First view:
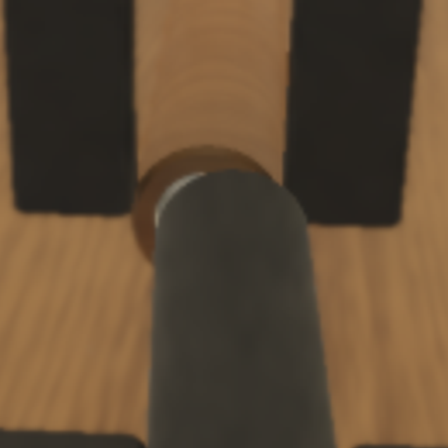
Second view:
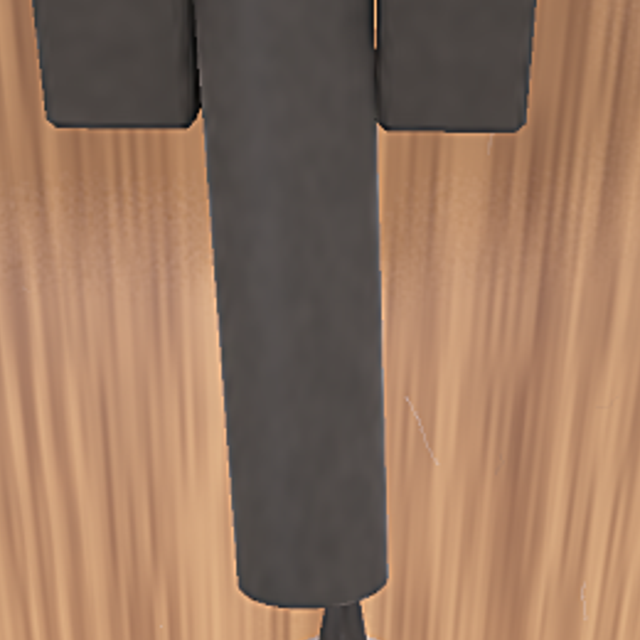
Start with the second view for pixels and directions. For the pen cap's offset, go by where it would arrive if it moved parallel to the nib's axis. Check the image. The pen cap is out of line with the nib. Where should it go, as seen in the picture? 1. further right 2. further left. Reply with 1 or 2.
1
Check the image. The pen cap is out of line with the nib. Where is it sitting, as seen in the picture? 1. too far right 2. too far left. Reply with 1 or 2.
2
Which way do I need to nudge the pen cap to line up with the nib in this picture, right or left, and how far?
Right, 2.4 mm
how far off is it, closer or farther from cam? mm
closer, 5.7 mm
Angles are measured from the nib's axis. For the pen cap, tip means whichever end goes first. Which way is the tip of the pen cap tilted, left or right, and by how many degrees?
Right, 2.7 degrees
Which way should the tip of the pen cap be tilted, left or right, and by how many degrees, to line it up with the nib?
Left, 2.7 degrees
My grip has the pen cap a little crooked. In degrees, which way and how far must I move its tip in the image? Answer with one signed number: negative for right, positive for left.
2.7°
